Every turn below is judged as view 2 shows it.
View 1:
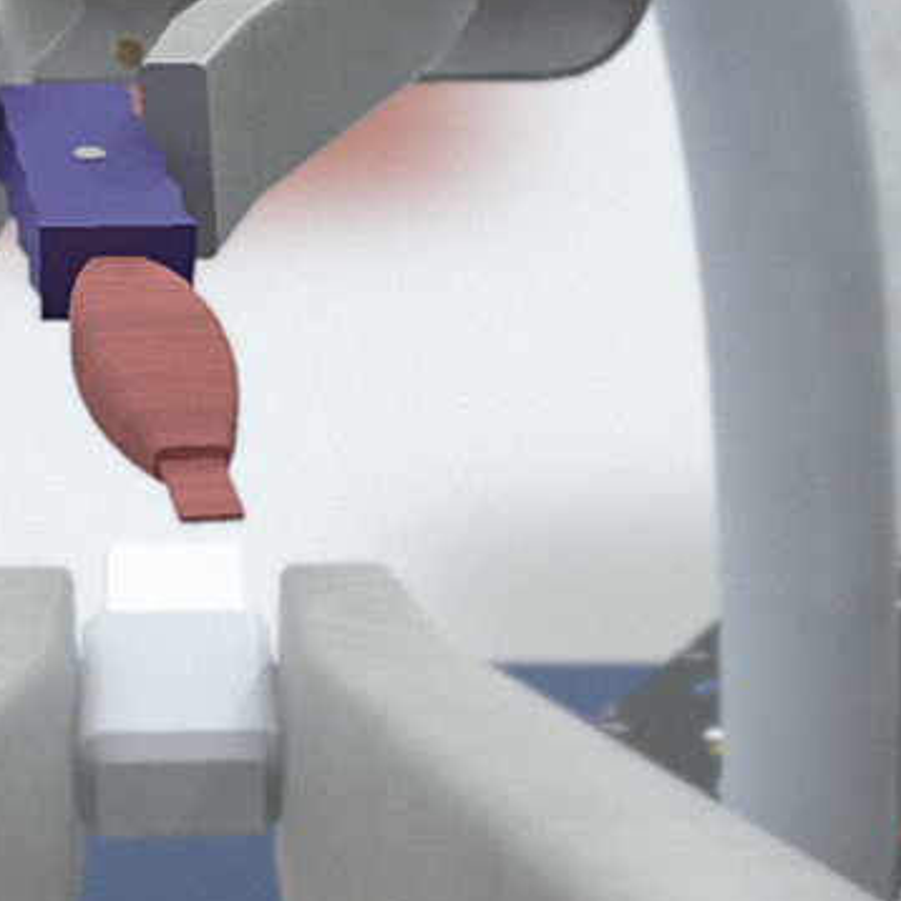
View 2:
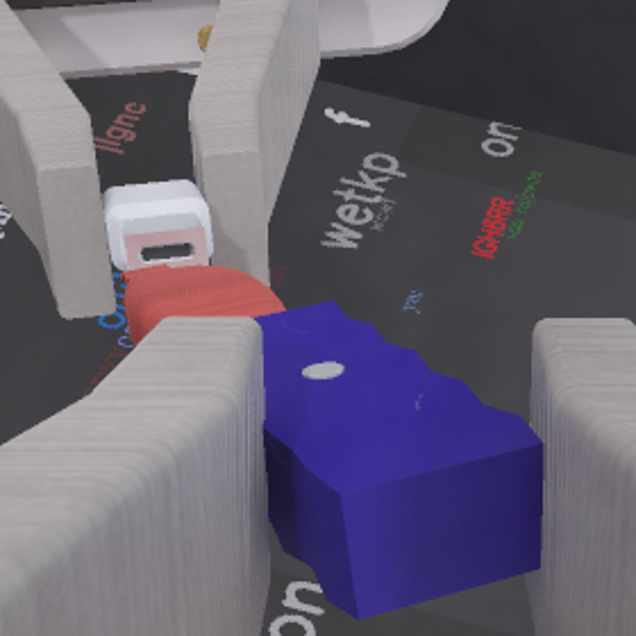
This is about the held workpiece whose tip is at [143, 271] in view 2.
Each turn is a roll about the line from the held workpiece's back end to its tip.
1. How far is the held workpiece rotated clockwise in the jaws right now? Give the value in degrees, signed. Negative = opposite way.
-7
